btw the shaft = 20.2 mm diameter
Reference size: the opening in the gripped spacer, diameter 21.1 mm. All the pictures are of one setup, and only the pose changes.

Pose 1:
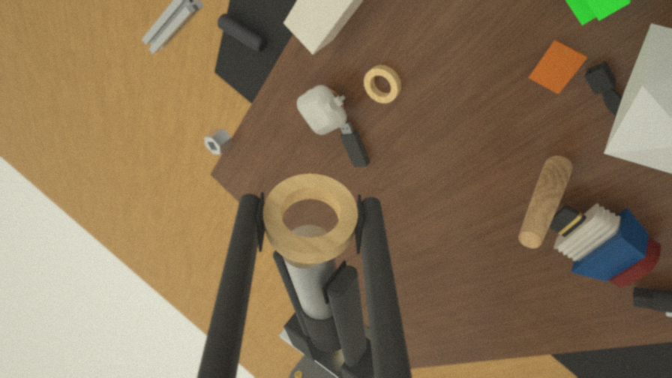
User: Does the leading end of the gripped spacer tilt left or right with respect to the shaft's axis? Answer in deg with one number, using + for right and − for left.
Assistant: -8

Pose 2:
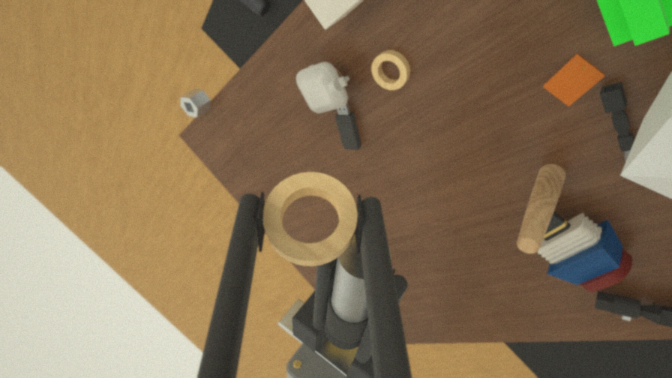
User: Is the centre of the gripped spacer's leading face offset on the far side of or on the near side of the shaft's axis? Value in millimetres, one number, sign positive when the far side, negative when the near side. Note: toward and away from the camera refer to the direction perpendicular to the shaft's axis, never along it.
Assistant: 5
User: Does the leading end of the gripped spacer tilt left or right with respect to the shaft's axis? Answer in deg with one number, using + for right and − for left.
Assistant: 1

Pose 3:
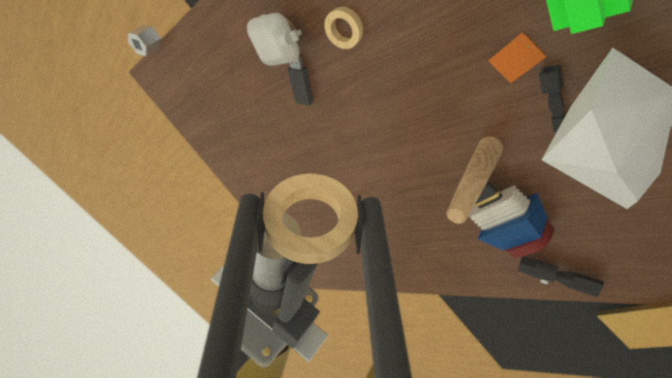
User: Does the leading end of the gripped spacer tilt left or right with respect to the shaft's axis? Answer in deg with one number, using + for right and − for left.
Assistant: 6

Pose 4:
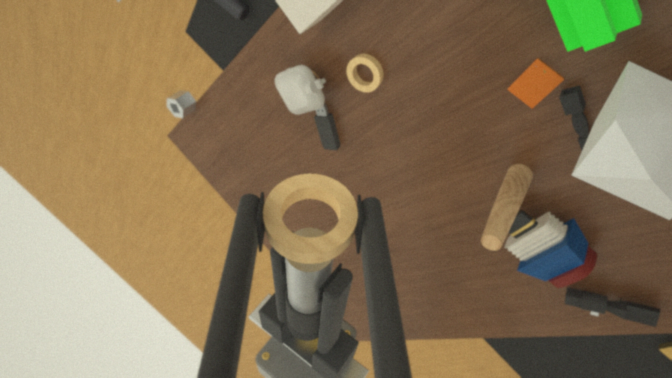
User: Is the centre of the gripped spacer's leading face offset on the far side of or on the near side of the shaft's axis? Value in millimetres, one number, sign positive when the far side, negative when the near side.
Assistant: 0
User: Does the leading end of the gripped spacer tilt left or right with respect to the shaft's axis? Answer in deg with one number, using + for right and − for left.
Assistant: 0

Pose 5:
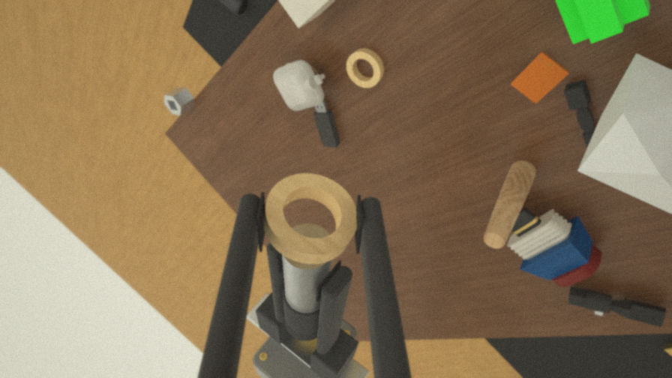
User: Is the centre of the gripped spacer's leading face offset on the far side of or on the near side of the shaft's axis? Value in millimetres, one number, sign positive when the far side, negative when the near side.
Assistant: 2
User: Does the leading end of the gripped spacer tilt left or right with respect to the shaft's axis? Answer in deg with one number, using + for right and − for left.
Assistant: -11

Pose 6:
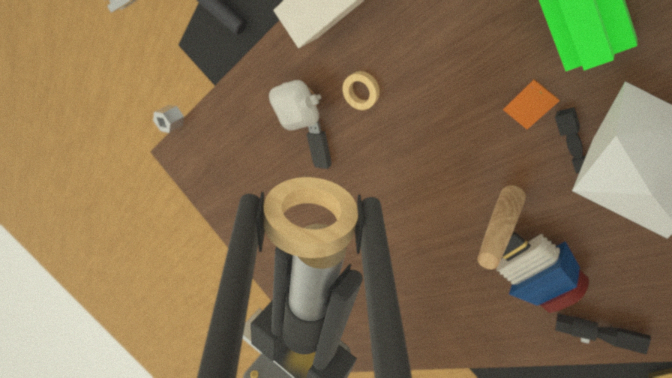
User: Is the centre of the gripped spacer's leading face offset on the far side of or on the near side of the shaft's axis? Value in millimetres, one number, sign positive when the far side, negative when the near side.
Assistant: 1
